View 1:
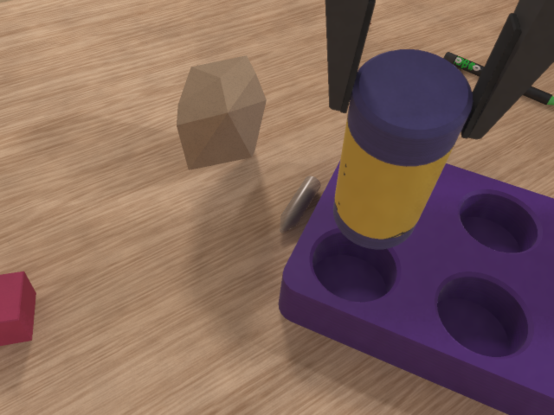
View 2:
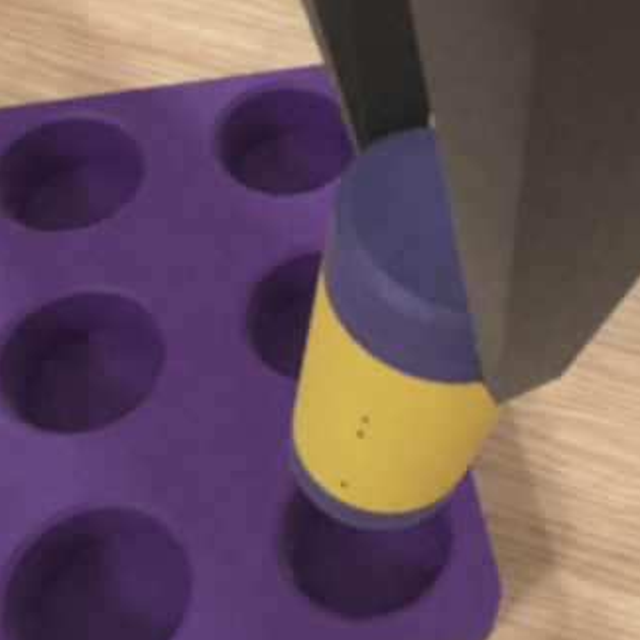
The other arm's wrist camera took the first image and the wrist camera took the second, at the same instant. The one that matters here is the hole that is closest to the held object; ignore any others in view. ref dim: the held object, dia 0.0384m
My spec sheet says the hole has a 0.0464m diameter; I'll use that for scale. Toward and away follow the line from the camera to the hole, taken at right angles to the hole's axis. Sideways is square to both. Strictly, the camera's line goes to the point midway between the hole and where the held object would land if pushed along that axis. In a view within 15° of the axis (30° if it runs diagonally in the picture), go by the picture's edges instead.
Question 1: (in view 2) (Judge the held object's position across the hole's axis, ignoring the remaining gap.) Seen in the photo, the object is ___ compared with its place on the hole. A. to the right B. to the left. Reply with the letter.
A
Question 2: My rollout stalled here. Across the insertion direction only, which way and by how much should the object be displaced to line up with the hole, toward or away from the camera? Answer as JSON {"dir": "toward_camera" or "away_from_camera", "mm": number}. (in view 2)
{"dir": "toward_camera", "mm": 1}
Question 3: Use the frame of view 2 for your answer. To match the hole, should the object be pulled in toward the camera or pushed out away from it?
Pulled in
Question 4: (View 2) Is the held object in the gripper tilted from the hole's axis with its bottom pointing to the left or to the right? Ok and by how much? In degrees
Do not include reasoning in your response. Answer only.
13° left
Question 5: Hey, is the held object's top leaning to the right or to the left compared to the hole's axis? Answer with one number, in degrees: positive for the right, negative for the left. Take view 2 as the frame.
13
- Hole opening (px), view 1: (355, 262)
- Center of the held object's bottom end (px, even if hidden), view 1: (374, 213)
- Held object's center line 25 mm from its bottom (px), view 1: (382, 185)
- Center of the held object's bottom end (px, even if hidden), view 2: (376, 451)
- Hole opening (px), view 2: (366, 528)
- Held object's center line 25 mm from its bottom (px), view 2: (396, 400)
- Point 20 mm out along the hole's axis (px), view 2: (361, 504)
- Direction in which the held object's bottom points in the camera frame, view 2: [-0.29, 0.48, 0.83]
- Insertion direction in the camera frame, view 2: [-0.08, 0.45, 0.89]
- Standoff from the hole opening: 49 mm
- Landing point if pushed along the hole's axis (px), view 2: (387, 518)
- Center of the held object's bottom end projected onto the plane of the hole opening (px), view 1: (354, 271)
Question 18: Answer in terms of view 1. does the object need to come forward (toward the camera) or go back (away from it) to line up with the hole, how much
back, 6 mm
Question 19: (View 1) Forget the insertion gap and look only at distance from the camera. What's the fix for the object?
Move it away from the camera.
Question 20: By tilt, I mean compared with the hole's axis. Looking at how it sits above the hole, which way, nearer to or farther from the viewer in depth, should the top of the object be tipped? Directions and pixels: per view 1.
Away from the viewer
